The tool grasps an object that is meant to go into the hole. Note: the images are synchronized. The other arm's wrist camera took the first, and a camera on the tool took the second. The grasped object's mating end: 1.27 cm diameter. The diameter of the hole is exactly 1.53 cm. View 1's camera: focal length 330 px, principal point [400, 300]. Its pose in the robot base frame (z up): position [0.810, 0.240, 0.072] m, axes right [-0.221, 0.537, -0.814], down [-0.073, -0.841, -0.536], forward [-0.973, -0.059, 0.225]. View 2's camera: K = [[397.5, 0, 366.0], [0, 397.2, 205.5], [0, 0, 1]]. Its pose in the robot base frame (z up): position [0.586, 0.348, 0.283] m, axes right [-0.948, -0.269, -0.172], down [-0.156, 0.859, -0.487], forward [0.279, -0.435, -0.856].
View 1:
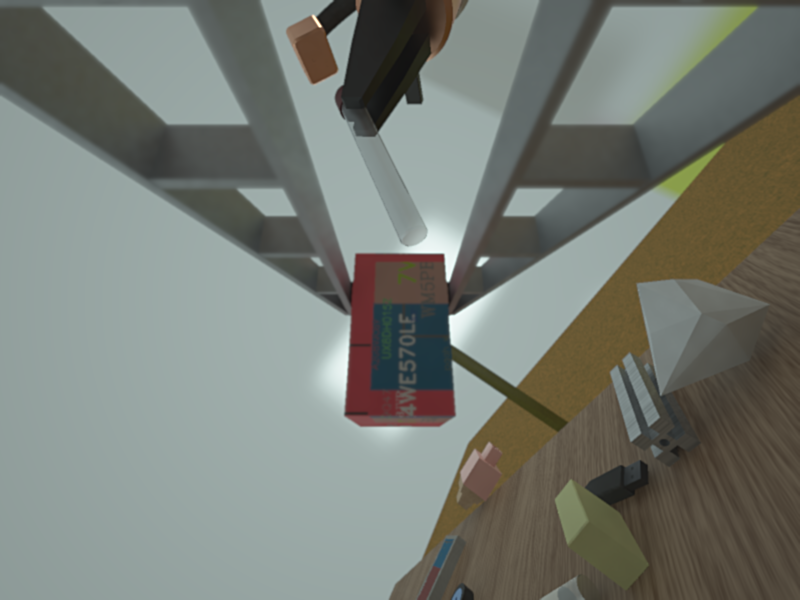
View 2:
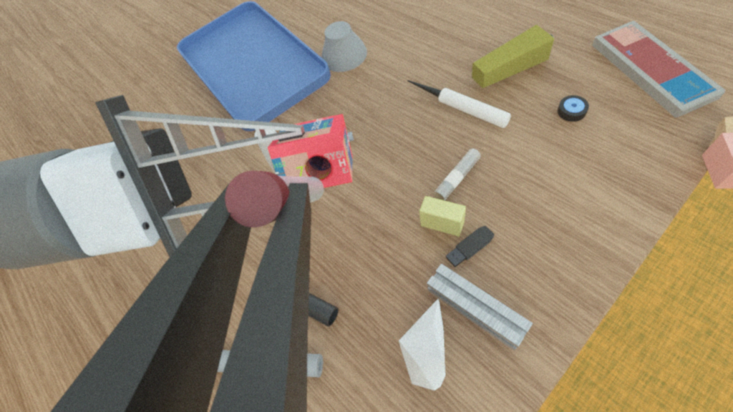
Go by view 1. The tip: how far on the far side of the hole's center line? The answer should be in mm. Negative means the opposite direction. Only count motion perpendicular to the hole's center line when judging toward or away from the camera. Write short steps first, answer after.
View 1: tip at [414, 237], hole at [407, 285]
View 2: tip at [312, 189], hole at [318, 168]
Let g be the gap along the axis, d the offset away from view 1's camera, and s the offset to the right in view 1
s ≈ 3.5 mm
In view 1 it looks 20.4 mm out along the axis: 0.89 g - 0.46 d + 0.01 s = 20.4
In view 2 it looks -0.4 mm across the axis (right is positive): 0.9 d + 0.44 s = -0.4
Solving: g = 21.8 mm, d = -2.2 mm
=> -2.2
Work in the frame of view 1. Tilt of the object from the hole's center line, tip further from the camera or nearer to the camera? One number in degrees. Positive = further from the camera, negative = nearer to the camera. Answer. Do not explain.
-1
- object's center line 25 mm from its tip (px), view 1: [395, 196]
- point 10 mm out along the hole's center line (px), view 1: [406, 264]
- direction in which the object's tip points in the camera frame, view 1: [0.34, 0.84, -0.42]
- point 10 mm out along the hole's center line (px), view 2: [316, 174]
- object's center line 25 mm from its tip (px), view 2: [303, 190]
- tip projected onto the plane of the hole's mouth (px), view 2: [315, 175]
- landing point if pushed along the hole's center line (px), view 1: [415, 282]
